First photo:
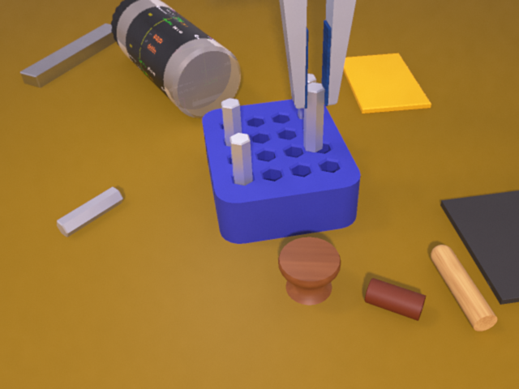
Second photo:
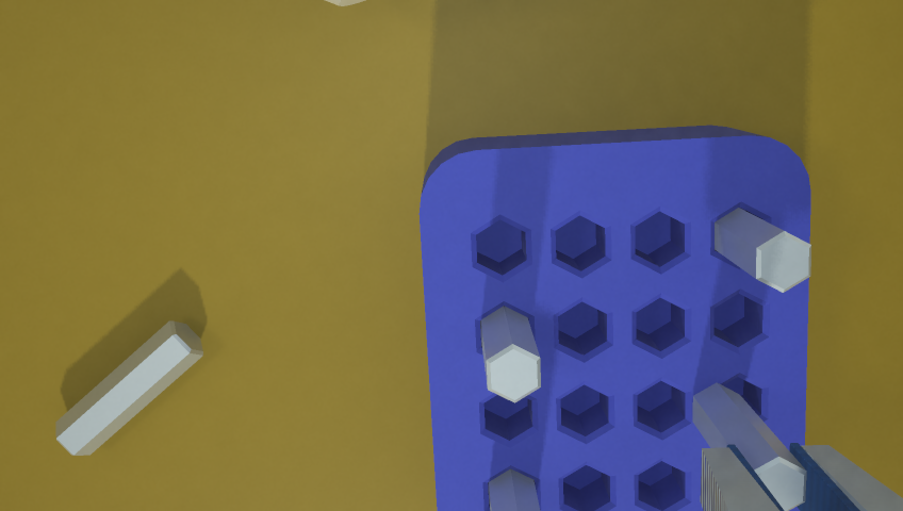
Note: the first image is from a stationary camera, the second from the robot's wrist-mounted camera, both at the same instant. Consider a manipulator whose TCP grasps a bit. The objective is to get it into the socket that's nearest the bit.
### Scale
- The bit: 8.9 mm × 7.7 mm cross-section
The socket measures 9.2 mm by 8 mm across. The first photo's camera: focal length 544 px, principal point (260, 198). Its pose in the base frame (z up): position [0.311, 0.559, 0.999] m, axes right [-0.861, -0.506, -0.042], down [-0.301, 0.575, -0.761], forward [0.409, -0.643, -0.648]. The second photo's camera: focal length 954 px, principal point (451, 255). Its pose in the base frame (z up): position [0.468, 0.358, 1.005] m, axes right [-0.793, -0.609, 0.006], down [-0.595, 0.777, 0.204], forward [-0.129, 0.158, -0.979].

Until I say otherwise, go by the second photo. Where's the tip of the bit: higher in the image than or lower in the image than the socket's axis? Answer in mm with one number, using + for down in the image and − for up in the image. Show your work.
Tip at (715, 406), socket at (739, 404)
Gap along the axis ≈ 0.2 mm
Pushed straight in, it lands at (714, 406)
Its miss has a component of 1.6 px down in the image
Scale that way ≈ 5.71 px/mm
Offset = 1.6 / 5.71 = 0.3 mm
Answer: 0.3
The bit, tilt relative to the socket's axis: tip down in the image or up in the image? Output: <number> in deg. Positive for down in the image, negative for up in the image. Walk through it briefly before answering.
Tip at (715, 406)
30 mm back along its center line: (776, 485)
If it were straight, that would be at (776, 486)
The difference has a component of 0.6 px up in the image
At about 6.89 px/mm, that's 0.6 / 6.89 = 0.1 mm
Its back end leans asin(0.1 / 30) = 0° that way
Answer: 0
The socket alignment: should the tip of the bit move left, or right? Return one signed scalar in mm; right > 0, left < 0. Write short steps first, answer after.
Tip at (715, 406), socket at (739, 404)
Gap along the axis ≈ 0.2 mm
Pushed straight in, it lands at (714, 406)
Its miss has a component of 24.3 px left
Scale that way ≈ 6.01 px/mm
Offset = 24.3 / 6.01 = 4.0 mm
Answer: 4.0
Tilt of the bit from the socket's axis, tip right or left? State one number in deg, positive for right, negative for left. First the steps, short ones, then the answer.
Tip at (715, 406)
30 mm back along its center line: (776, 485)
If it were straight, that would be at (776, 486)
The difference has a component of 0.0 px left
At about 7.38 px/mm, that's 0.0 / 7.38 = 0.0 mm
Its back end leans asin(0.0 / 30) = 0° that way
Answer: 0
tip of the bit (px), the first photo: (312, 147)
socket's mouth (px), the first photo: (321, 146)
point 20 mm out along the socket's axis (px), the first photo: (323, 108)
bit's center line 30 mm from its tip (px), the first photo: (314, 88)
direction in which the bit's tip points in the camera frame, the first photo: [0.04, 0.76, 0.65]
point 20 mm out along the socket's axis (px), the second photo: (780, 453)
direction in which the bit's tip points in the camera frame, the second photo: [-0.01, -0.20, 0.98]
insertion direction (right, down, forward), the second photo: [-0.01, -0.20, 0.98]
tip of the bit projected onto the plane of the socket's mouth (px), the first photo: (312, 148)
